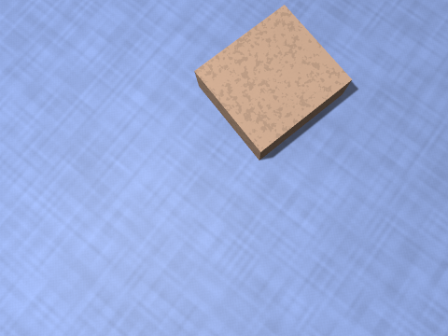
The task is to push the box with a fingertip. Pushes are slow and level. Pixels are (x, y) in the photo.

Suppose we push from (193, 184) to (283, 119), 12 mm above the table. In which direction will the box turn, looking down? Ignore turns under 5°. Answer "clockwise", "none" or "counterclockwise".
counterclockwise
